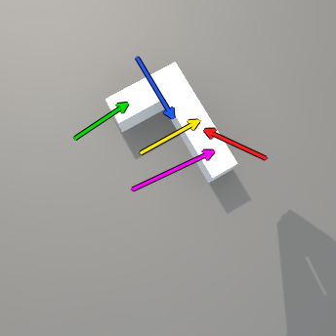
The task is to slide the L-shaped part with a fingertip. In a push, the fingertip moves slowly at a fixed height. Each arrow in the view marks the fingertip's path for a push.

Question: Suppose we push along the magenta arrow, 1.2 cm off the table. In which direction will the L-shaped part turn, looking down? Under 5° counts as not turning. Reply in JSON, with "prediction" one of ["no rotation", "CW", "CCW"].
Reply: {"prediction": "CCW"}

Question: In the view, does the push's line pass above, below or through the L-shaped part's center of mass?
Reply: Below it

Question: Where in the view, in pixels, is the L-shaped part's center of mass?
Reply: (175, 117)

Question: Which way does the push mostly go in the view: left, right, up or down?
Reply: right
